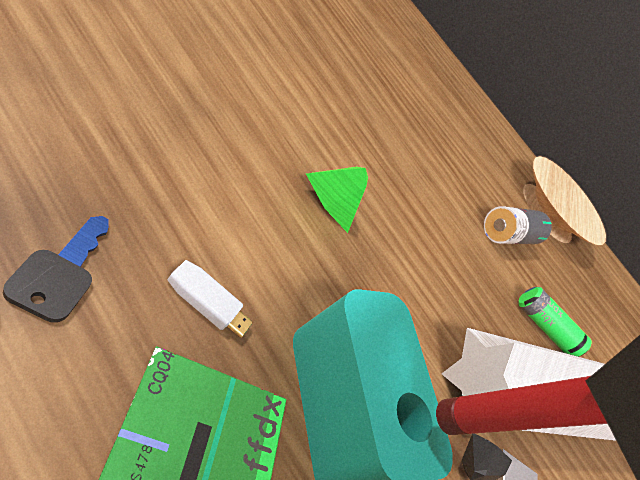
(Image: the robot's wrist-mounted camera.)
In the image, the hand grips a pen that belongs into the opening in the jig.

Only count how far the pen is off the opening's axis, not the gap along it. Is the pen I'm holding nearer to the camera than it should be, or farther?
It's farther than it should be.
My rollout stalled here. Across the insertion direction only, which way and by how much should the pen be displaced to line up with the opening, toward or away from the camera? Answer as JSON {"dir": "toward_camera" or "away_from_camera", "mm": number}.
{"dir": "toward_camera", "mm": 3}
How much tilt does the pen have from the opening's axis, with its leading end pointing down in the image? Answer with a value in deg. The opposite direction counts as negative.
-8
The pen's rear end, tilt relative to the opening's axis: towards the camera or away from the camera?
towards
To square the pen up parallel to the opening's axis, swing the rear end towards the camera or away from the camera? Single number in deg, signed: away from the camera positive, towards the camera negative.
6
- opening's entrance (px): x=414, y=416
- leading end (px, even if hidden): x=446, y=417
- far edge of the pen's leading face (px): x=455, y=414
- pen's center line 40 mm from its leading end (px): x=559, y=403
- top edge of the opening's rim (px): x=406, y=393
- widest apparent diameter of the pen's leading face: 30 px
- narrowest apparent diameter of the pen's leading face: 20 px
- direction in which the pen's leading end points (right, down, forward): [-0.50, 0.39, 0.78]
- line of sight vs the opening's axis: 47°
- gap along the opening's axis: 10 mm
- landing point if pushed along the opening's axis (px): x=424, y=424
